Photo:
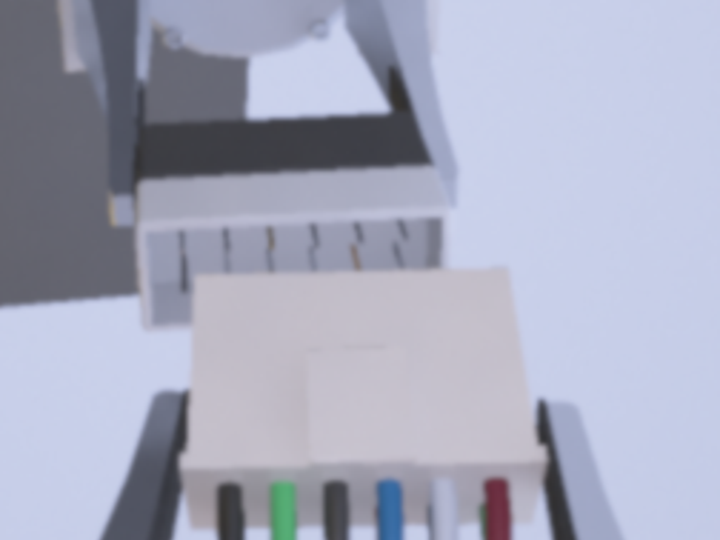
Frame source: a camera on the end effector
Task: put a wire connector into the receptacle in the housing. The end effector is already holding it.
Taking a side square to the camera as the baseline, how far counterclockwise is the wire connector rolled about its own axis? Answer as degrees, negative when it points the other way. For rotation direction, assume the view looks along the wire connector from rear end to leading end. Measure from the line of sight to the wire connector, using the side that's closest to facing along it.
-3
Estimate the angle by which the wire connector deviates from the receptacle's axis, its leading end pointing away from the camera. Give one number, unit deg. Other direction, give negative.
-21
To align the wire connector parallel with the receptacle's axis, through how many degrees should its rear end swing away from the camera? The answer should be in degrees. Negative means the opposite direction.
-21
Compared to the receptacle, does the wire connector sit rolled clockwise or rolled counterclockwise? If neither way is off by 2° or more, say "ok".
ok
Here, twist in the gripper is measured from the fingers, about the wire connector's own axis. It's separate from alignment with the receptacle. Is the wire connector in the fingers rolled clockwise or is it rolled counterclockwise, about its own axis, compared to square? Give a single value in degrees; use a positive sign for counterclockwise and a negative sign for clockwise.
-1
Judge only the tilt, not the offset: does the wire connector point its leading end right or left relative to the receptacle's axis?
right
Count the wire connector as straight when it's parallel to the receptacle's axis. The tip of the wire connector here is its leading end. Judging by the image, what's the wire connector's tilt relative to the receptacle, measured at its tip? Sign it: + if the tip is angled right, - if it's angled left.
7°
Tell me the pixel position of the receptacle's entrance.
(295, 271)
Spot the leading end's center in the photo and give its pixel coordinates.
(350, 303)
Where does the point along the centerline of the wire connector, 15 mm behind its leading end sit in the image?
(356, 406)
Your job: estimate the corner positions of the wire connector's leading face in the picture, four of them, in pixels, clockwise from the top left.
(194, 273), (508, 265), (497, 331), (202, 338)
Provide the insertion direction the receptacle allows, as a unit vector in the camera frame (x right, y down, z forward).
[-0.05, -0.42, 0.90]
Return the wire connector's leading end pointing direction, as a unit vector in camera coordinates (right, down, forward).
[0.00, -0.73, 0.68]
